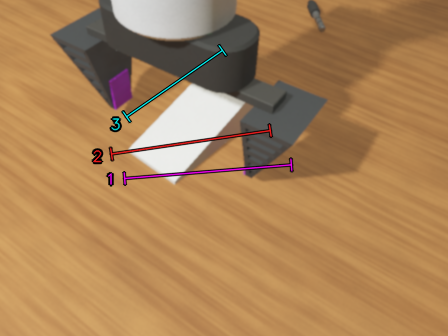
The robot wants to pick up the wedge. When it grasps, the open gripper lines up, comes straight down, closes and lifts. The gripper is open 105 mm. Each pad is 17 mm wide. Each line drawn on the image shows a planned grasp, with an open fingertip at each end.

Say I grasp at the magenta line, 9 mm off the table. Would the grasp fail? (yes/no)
yes
